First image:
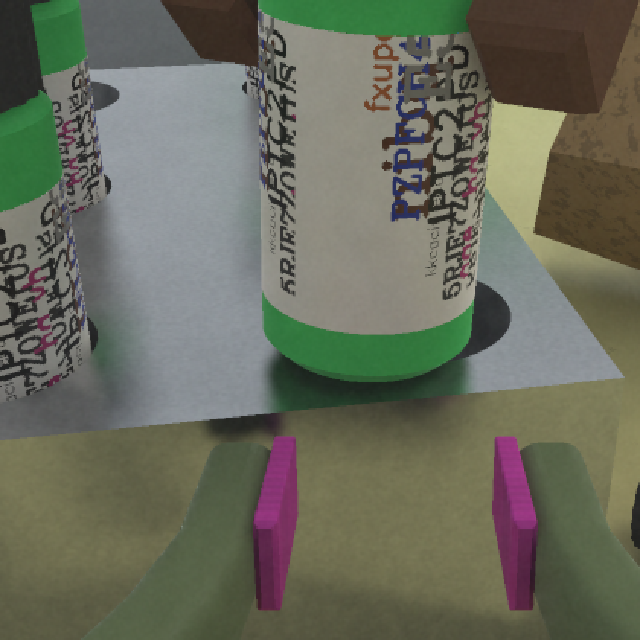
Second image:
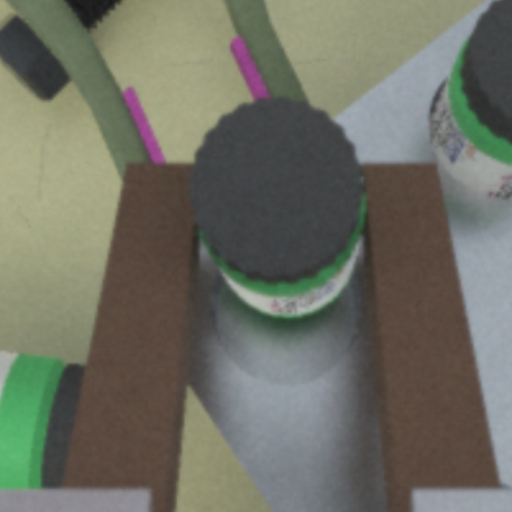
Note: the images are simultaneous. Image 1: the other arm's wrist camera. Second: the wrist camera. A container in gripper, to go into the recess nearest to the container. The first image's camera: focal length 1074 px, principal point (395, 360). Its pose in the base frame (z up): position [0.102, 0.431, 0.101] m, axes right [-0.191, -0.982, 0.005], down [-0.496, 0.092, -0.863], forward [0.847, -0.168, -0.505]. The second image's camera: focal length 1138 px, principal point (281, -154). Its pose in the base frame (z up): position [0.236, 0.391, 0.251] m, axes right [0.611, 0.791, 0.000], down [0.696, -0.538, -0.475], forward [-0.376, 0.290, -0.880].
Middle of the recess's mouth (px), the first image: (405, 312)
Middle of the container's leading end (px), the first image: (366, 338)
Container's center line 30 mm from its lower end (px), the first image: (376, 82)
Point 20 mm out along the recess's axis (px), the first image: (407, 157)
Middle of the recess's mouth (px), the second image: (286, 302)
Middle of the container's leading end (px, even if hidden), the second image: (288, 244)
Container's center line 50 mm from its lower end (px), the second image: (278, 195)
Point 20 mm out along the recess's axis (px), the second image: (286, 286)
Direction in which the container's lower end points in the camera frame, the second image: [0.03, 0.45, 0.89]
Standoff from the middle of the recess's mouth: 0.8 mm
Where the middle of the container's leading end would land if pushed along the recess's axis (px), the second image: (288, 245)
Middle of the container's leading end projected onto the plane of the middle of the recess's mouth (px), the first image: (366, 344)

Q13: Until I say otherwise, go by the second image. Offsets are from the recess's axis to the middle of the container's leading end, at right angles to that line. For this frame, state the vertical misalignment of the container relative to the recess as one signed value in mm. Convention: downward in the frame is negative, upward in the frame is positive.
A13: +9.5 mm

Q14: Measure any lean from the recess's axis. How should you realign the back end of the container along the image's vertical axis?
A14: Tilt it up

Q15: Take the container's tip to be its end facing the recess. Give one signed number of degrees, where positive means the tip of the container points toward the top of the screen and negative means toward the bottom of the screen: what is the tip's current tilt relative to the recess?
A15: 2

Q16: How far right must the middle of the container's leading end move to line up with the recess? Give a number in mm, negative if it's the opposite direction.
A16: -0.4

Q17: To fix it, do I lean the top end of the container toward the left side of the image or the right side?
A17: Right side

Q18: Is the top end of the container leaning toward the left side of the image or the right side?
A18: Left side

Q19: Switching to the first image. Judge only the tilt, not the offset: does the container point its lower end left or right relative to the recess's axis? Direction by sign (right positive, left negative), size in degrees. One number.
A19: -2

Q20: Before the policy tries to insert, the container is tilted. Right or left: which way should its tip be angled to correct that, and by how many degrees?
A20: Right, 2 degrees
